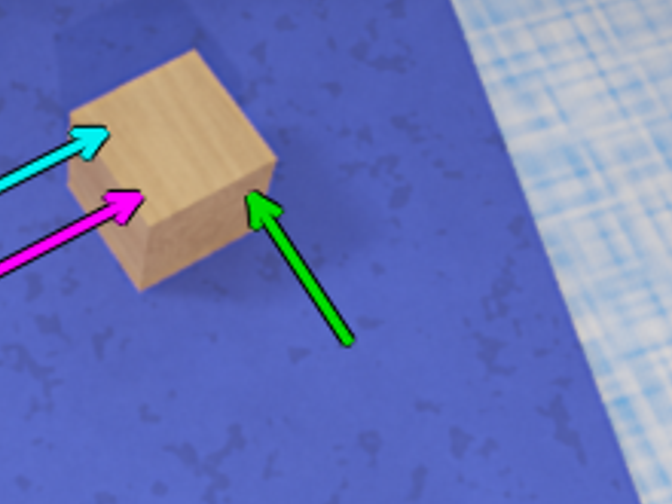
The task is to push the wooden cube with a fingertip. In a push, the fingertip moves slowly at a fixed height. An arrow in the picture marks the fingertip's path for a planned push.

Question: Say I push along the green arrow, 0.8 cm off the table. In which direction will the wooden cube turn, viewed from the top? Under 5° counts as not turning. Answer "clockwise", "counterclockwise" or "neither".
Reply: counterclockwise
